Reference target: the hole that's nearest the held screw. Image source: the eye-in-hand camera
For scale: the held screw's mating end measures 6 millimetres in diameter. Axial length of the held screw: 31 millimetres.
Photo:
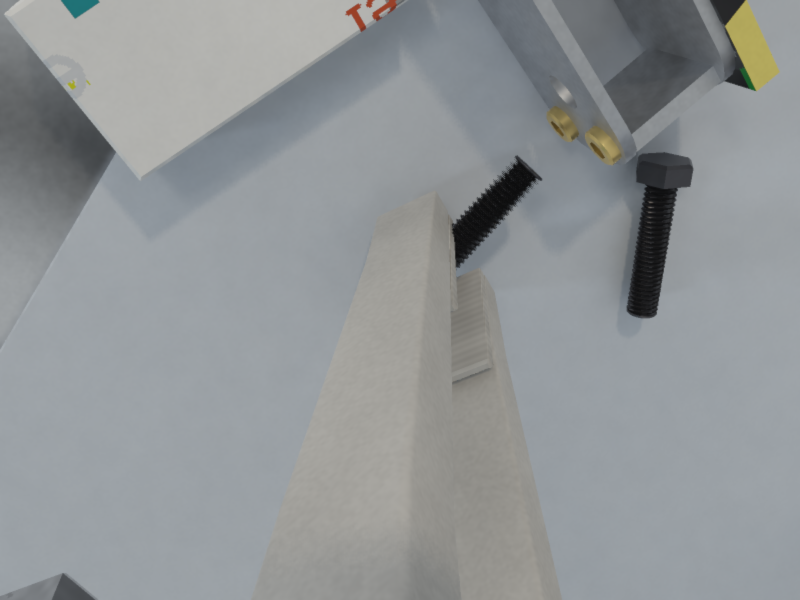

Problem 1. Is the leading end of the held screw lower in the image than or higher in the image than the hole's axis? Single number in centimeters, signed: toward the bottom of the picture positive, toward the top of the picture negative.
+0.56

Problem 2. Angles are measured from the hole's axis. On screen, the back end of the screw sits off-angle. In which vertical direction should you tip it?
Up

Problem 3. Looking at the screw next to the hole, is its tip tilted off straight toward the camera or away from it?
Its tip is tilted off toward the camera.

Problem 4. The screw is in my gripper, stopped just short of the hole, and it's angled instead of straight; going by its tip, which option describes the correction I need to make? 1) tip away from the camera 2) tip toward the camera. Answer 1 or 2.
1

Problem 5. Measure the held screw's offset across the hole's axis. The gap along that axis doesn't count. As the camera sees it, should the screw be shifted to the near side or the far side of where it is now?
the near side

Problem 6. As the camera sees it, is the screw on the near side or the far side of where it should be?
the far side

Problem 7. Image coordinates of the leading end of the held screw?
[529, 167]

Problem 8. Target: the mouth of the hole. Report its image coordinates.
[563, 92]

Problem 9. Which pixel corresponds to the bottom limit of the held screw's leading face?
[543, 179]

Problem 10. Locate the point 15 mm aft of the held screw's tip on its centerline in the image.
[465, 236]

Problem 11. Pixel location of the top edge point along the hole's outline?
[549, 76]

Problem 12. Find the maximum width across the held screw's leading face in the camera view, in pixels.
36 px

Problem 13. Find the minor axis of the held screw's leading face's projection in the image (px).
1 px

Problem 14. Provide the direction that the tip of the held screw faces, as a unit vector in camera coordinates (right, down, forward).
[0.66, -0.71, -0.23]

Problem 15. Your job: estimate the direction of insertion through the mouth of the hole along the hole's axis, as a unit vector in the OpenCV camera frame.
[0.76, -0.64, -0.06]

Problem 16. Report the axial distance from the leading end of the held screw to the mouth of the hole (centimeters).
1.08 cm

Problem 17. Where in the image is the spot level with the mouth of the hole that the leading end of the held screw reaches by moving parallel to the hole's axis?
[582, 122]

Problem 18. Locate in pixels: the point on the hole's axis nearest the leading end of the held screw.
[509, 137]

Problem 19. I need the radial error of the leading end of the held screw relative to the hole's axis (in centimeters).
0.61 cm
